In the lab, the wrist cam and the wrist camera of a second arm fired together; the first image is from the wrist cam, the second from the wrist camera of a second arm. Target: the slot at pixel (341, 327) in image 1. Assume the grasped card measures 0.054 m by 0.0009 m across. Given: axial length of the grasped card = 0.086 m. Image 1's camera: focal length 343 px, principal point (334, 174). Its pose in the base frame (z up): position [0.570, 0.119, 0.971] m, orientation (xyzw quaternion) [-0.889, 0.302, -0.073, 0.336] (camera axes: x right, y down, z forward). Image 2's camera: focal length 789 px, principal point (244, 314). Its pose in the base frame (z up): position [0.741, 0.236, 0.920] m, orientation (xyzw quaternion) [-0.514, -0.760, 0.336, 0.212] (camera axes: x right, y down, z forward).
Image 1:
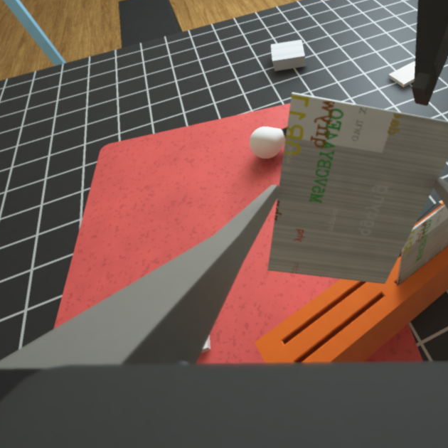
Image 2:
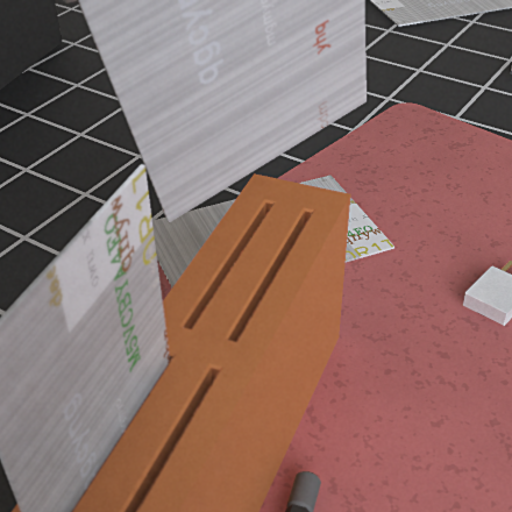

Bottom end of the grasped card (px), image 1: (327, 276)
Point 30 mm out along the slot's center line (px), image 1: (337, 306)
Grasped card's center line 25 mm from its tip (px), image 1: (338, 240)
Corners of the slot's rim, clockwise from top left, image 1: (294, 361), (381, 293), (383, 296), (297, 365)
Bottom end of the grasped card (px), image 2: (269, 160)
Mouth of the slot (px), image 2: (231, 258)
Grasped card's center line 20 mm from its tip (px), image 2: (257, 97)
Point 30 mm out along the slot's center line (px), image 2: (227, 160)
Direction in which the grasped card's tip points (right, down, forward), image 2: [0.15, 0.47, 0.87]
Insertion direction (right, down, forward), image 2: [0.02, 0.73, 0.69]
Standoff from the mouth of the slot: 34.8 mm
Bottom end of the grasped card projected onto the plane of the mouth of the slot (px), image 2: (269, 277)
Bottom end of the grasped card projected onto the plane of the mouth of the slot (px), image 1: (333, 304)
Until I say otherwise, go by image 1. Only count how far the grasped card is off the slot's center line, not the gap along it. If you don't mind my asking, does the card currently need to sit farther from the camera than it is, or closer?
closer
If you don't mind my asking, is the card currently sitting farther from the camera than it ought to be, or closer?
farther
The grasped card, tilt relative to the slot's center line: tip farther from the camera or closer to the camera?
Closer
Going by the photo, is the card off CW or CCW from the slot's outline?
It's off 36° CW.
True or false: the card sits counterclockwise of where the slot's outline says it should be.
False.
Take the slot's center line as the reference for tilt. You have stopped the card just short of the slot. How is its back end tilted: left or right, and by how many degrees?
Right, 18°
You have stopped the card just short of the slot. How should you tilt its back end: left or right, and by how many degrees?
Left, 18°
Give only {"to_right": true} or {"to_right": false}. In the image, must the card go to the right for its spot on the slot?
{"to_right": true}
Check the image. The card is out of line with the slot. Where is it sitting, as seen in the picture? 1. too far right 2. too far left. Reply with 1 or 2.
2
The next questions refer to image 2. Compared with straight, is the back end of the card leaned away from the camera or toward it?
Toward the camera
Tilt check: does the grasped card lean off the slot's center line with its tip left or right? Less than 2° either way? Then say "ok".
Right
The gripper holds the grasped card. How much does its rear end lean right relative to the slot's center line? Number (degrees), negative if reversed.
-8
